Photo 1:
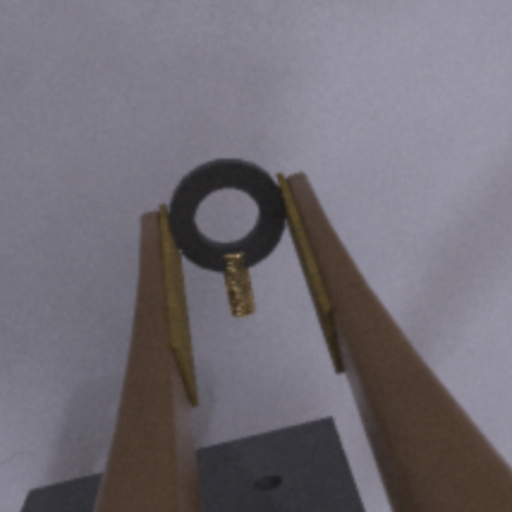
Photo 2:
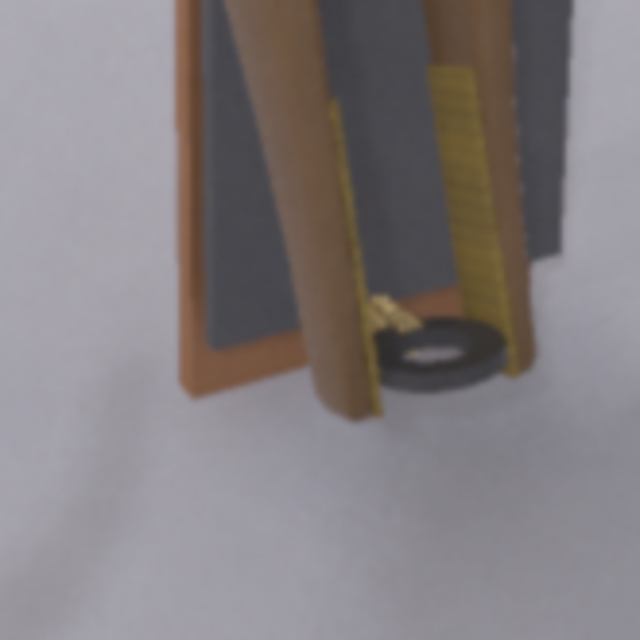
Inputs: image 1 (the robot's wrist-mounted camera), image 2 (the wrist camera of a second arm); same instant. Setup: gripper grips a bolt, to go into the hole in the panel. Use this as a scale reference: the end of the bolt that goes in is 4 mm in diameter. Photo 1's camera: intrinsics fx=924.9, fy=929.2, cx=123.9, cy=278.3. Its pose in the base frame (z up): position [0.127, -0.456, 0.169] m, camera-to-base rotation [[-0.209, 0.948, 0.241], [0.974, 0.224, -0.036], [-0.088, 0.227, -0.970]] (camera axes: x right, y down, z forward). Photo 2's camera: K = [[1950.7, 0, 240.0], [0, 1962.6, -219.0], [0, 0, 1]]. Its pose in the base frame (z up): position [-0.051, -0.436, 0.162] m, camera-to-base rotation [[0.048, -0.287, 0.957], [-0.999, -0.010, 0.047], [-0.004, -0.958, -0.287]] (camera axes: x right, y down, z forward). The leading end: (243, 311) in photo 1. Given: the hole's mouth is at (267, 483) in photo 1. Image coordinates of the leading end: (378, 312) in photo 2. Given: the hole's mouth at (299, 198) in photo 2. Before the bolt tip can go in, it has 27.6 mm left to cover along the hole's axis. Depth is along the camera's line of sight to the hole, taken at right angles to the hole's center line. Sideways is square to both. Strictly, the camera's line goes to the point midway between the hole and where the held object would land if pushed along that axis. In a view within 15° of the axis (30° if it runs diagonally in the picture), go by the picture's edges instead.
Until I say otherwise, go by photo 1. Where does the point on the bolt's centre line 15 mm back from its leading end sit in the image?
(227, 222)
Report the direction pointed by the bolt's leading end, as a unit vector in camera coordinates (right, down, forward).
[0.20, 0.89, 0.42]
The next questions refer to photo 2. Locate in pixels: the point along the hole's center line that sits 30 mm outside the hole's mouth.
(412, 305)
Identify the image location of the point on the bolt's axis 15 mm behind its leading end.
(430, 351)
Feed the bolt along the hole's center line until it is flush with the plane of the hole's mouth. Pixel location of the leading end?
(276, 211)
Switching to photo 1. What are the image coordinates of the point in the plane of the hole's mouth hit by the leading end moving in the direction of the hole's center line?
(288, 474)
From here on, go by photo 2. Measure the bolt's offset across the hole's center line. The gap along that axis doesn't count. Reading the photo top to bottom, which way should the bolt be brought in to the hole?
Toward the top
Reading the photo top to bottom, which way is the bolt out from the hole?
Toward the bottom
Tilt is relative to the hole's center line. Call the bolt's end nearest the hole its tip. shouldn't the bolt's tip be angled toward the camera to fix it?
yes
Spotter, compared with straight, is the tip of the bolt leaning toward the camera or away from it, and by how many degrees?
Away from the camera, 14°
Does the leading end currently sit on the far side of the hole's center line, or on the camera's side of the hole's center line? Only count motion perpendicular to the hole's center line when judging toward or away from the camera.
camera's side
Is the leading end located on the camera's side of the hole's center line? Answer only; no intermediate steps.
yes
